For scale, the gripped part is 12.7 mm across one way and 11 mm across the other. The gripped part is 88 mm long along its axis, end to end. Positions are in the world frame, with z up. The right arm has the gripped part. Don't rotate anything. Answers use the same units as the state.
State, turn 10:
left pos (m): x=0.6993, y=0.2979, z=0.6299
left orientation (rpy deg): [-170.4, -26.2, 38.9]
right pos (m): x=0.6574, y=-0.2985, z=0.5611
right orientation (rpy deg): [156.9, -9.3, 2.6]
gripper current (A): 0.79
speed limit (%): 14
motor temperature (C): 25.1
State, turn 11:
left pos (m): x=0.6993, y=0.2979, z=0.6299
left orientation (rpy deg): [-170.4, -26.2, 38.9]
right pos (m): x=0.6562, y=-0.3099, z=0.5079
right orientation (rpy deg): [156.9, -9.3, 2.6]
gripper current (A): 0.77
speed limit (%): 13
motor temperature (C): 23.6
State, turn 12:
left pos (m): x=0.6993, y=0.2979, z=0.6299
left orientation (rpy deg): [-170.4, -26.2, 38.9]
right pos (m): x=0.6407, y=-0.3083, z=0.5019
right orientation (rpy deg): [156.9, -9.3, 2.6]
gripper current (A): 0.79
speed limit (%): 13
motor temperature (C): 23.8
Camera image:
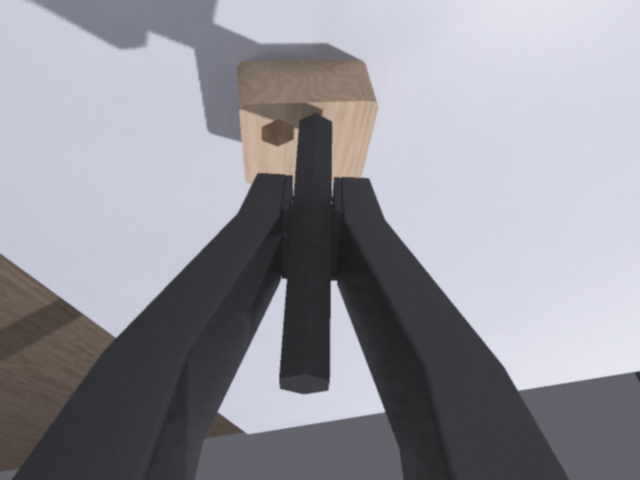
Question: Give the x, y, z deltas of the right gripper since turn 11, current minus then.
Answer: x=-0.0155, y=0.0016, z=-0.0060

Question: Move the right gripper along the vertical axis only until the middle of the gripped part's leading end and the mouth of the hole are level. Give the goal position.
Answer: x=0.6407, y=-0.3083, z=0.4981

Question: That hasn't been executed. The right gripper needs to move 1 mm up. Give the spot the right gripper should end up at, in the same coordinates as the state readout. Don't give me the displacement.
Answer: x=0.6407, y=-0.3083, z=0.5029
